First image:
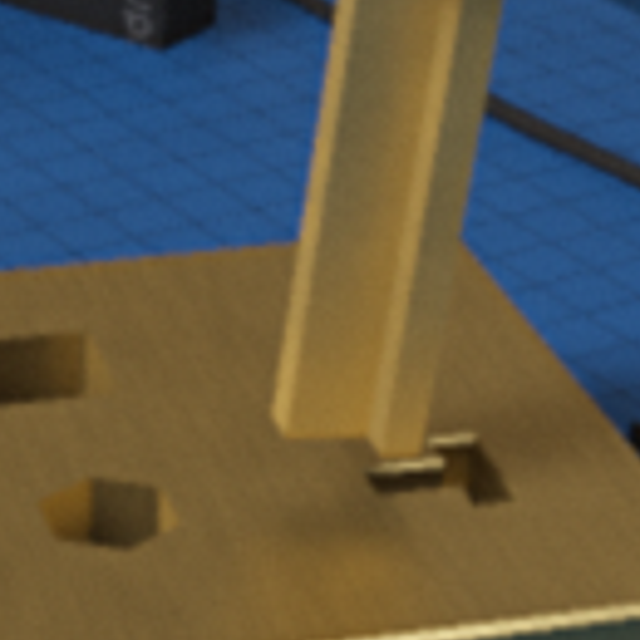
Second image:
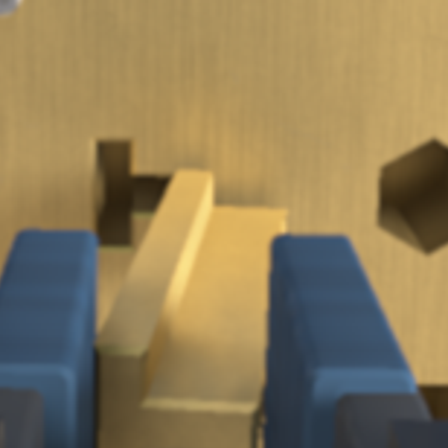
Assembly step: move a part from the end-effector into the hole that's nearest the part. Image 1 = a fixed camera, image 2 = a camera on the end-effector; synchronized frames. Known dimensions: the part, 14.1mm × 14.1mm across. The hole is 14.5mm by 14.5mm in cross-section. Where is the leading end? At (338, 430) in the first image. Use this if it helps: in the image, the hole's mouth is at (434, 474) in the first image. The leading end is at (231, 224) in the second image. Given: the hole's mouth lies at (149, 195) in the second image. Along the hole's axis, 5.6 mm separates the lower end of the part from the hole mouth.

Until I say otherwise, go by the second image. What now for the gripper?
Swing the part's tail end 6° to the right, pivoting on its leading end. Shift the part 10.6 mm to the left and 2.6 mm toward the top of the picture. Then slide it straight in.
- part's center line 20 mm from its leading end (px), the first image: (366, 265)
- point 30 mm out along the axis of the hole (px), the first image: (451, 229)
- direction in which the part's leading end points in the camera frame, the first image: [-0.12, 0.88, 0.46]
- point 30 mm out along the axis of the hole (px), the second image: (147, 254)
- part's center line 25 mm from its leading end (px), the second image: (216, 276)
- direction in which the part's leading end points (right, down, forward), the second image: [0.08, -0.30, 0.95]
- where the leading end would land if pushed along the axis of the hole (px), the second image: (229, 214)
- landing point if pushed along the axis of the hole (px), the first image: (336, 474)
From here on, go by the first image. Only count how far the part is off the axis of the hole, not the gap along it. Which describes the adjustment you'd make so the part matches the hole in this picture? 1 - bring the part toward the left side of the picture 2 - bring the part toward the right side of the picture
2
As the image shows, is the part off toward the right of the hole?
No
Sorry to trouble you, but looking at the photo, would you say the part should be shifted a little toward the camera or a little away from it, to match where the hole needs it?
away
